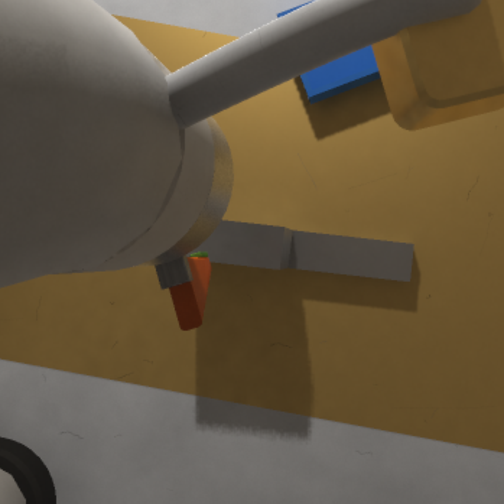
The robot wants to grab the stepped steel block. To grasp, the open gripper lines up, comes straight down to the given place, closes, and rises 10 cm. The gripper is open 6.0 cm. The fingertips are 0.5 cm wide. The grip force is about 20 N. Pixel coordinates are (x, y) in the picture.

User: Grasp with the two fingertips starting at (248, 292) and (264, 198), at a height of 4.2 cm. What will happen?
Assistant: It's held firmly, and lifts cleanly.
